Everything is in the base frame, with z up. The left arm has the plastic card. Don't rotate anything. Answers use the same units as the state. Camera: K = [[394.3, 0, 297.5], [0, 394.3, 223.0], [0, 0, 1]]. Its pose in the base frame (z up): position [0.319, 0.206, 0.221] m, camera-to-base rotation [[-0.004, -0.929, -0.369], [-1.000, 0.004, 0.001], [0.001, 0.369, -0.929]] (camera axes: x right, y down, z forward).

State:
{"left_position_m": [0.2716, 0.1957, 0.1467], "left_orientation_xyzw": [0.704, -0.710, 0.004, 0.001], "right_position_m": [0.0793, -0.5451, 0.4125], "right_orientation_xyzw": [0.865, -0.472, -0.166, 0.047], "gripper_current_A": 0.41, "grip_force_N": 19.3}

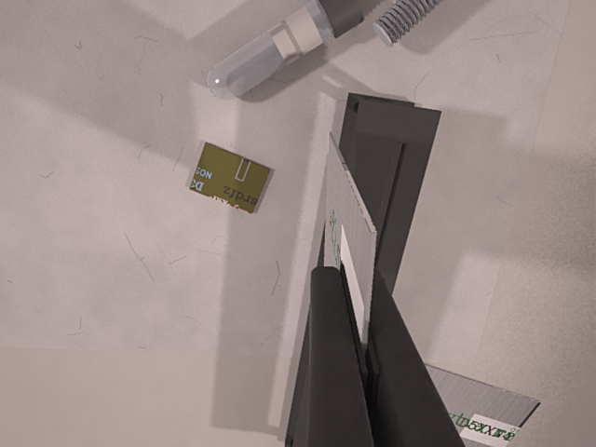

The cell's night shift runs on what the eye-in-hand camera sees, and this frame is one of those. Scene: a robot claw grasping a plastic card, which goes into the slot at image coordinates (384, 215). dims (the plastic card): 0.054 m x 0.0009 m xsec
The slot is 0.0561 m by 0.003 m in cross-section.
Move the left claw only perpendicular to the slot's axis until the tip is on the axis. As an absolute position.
[0.2649, 0.1728, 0.1467]
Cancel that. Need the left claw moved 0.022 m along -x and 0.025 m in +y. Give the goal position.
[0.2496, 0.2207, 0.1467]
